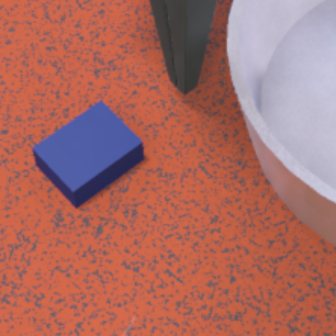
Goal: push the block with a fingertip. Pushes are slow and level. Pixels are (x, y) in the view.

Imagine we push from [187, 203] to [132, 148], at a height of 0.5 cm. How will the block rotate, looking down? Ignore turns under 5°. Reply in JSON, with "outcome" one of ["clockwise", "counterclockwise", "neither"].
{"outcome": "counterclockwise"}
